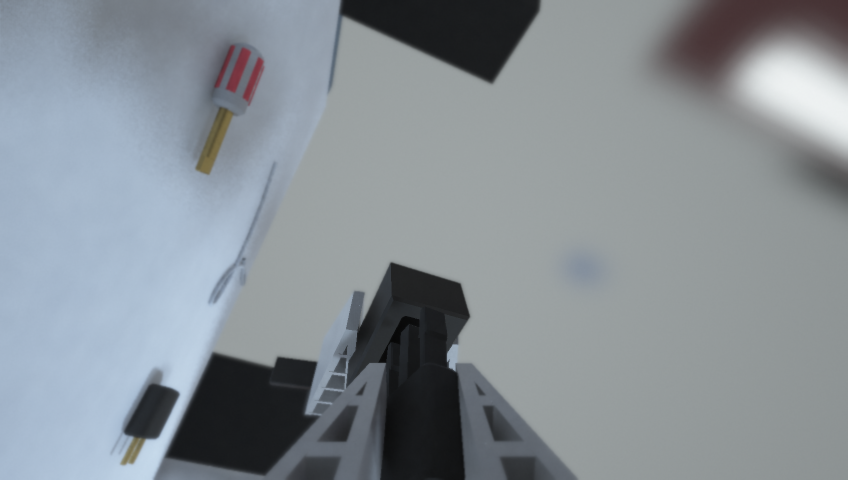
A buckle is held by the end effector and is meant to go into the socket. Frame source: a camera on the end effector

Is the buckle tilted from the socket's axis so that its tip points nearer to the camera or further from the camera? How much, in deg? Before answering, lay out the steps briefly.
If it were straight, the buckle would be seen about 45° from end-on
It's seen about 55° from end-on
Its back end leans 55 - 45 = 10° further from the camera, so its tip points nearer to the camera
Answer: Nearer, 10°
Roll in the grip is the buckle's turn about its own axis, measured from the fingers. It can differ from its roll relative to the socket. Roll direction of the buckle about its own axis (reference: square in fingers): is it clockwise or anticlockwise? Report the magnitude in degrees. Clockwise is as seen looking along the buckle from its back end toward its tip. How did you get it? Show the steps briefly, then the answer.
Across its tip, its midline runs from [404, 327] to [425, 333]
Square in the fingers, that would run from [403, 330] to [426, 330]
So it's rolled about 30° clockwise
Answer: Clockwise, 30°
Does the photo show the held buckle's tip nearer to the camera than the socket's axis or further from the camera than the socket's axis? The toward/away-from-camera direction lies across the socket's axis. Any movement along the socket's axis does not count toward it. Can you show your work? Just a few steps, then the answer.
Tip at [415, 330], socket at [399, 345]
Gap along the axis ≈ 9.9 mm
Pushed straight in, it lands at [412, 306]
Its miss has a component of 37.1 px nearer to the camera
Scale that way ≈ 2.35 px/mm
Offset = 37.1 / 2.35 = 15.8 mm
Answer: Nearer
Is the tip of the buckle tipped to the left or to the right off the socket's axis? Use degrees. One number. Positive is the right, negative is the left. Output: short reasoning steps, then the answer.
Tip at [415, 330]
30 mm back along its center line: [413, 445]
If it were straight, that would be at [425, 432]
The difference has a component of 12.9 px to the left
At about 4.64 px/mm, that's 12.9 / 4.64 = 2.8 mm
Its back end leans asin(2.8 / 30) = 5° that way, so its tip points to the right
Answer: 5
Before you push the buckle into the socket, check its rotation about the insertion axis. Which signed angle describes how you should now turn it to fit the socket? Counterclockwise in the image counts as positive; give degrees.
+6°
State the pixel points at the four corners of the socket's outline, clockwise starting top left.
[403, 315], [426, 321], [396, 372], [375, 367]
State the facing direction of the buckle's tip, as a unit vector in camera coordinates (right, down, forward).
[0.00, -0.66, 0.75]
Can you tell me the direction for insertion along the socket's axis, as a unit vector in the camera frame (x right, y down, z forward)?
[-0.09, -0.51, 0.85]
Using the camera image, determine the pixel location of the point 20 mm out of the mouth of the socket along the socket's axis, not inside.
[402, 399]
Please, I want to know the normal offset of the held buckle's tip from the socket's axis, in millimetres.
16.5 mm
